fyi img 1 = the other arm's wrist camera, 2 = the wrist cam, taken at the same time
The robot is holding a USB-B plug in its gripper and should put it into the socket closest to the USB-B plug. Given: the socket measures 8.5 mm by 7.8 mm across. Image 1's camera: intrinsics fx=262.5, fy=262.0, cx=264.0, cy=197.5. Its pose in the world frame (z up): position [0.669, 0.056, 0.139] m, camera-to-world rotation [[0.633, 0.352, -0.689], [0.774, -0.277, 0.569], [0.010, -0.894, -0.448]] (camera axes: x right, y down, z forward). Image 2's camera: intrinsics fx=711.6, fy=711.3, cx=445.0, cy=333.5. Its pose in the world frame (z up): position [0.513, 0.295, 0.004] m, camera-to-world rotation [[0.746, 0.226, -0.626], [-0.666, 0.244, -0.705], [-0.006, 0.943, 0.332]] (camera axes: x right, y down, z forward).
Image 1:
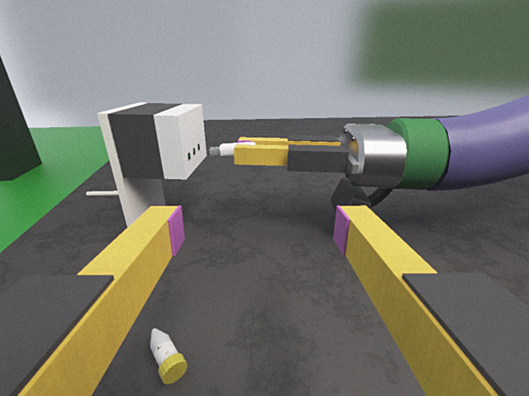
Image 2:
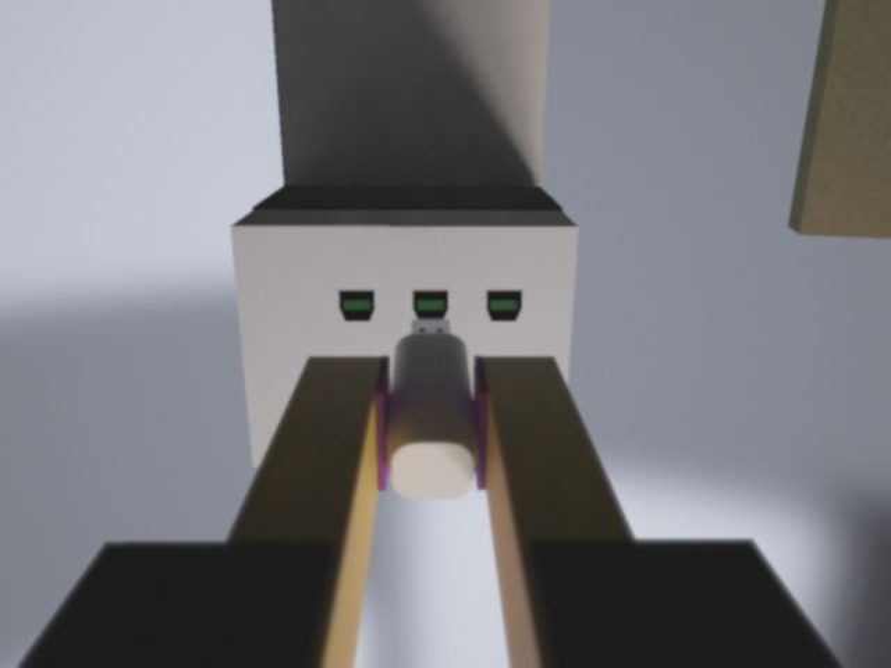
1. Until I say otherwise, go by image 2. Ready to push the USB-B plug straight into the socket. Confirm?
Not yet. Swing the USB-B plug's tail end 6° towards the camera, pivoting on its tip. Shift the USB-B plug 0.7 mm towards the camera. Then push it straight in.
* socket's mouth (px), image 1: (194, 151)
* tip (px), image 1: (210, 151)
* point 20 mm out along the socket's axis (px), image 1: (212, 151)
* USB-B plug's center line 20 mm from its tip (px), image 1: (228, 150)
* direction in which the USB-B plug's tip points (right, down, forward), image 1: [-0.99, 0.05, 0.10]
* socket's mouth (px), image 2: (430, 306)
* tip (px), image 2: (430, 334)
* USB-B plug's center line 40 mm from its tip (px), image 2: (432, 437)
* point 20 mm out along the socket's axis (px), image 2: (430, 333)
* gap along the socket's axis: 18.6 mm
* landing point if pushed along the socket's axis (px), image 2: (430, 308)
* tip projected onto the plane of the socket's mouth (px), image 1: (194, 150)
